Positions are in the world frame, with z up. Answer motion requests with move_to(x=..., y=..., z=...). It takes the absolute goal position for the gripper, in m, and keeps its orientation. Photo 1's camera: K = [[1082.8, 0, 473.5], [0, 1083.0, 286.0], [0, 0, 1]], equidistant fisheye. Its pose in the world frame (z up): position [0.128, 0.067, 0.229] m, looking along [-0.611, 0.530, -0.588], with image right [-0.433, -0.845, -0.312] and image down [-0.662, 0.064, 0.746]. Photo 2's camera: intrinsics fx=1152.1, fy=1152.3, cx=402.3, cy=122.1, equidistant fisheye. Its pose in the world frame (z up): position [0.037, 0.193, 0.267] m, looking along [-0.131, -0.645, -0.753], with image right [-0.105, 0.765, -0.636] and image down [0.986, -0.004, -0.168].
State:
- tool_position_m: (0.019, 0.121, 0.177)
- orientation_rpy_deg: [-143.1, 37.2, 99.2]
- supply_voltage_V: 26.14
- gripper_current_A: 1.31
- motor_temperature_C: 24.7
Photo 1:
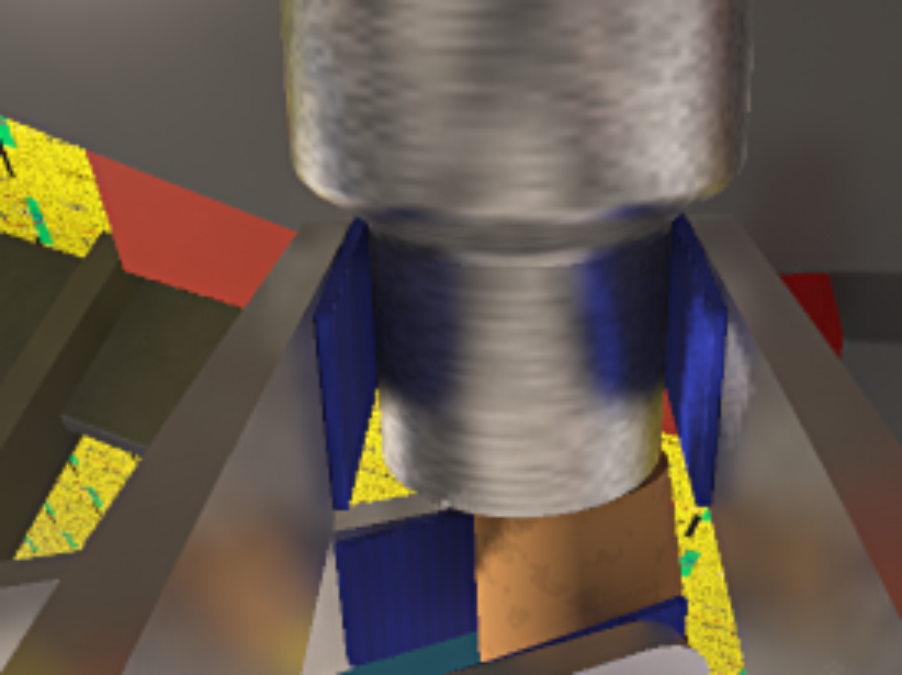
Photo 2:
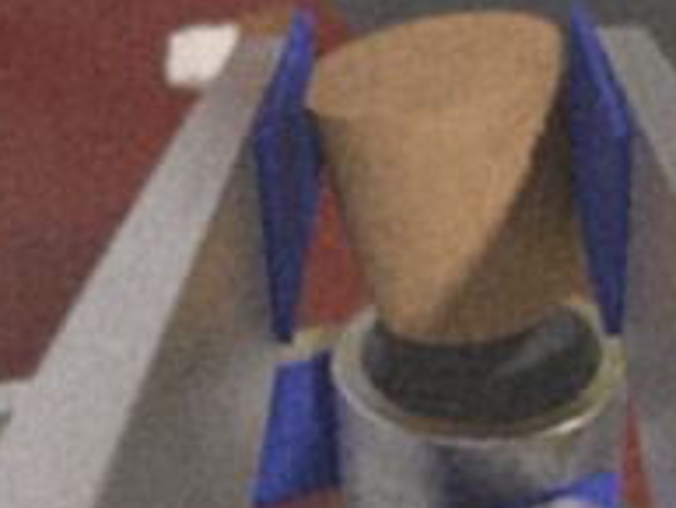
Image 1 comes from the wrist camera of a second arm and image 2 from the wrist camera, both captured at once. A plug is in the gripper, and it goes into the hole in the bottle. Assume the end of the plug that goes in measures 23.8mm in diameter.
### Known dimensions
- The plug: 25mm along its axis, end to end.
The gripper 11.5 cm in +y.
move_to(x=0.019, y=0.236, z=0.177)
